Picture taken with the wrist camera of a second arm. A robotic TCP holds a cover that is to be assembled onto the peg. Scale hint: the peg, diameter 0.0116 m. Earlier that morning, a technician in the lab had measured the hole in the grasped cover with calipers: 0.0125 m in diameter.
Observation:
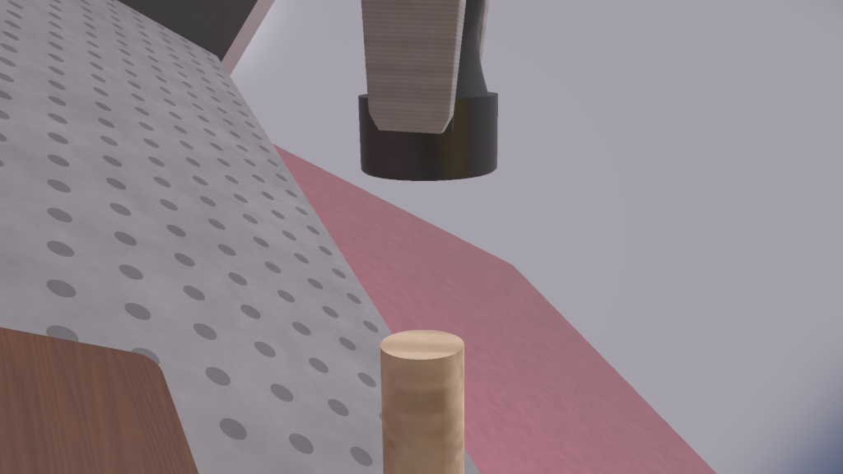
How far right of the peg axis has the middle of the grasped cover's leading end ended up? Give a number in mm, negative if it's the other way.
1.2
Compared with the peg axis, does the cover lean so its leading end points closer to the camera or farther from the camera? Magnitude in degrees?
Farther, 3 degrees
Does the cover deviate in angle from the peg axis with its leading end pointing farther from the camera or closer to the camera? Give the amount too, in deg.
Farther, 3 degrees
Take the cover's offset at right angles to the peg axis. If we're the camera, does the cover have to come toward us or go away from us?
away from us
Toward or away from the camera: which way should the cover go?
Away from the camera
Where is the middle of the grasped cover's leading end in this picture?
(429, 169)
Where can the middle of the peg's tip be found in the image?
(422, 343)
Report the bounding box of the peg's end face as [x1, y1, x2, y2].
[380, 329, 463, 359]
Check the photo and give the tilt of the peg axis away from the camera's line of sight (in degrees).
70 degrees
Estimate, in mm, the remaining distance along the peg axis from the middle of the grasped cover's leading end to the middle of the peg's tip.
24.3 mm
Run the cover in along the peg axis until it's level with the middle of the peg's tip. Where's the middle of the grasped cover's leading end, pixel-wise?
(430, 347)
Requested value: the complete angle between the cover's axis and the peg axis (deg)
3 degrees
